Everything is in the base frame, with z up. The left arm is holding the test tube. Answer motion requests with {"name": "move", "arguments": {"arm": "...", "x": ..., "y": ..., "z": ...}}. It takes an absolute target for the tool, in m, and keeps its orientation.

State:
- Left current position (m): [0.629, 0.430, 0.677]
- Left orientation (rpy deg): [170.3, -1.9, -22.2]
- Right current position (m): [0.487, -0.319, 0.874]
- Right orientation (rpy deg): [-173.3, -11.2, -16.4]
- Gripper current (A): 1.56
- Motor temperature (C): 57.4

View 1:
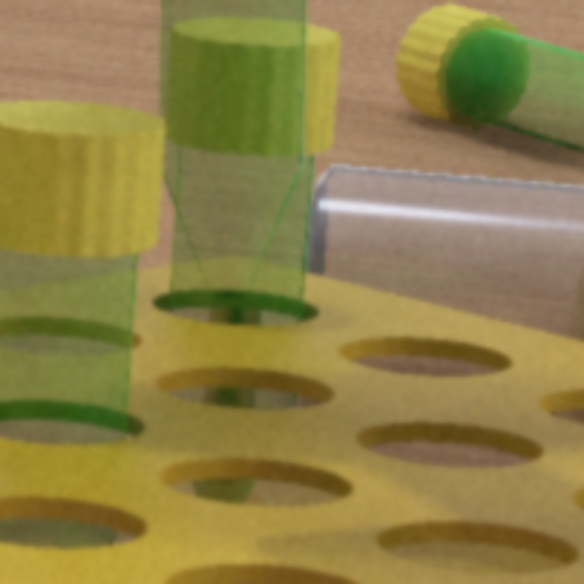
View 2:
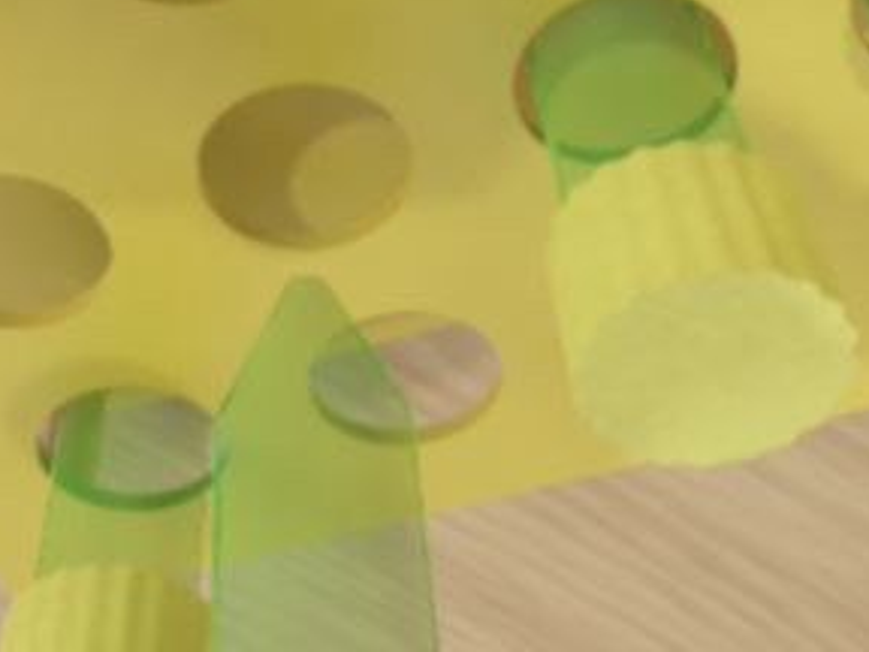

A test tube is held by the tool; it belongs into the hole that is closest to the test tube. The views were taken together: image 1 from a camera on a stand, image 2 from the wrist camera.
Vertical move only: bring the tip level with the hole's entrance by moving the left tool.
{"name": "move", "arguments": {"arm": "left", "x": 0.629, "y": 0.430, "z": 0.670}}
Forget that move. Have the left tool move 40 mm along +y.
{"name": "move", "arguments": {"arm": "left", "x": 0.629, "y": 0.470, "z": 0.677}}
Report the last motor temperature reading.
57.4 C
